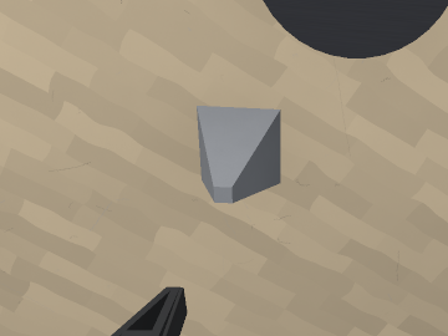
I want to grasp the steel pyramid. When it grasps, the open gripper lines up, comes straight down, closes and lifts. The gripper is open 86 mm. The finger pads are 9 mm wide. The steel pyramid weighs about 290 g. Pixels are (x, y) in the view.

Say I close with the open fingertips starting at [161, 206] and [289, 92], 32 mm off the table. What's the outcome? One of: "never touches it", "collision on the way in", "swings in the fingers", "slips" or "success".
slips
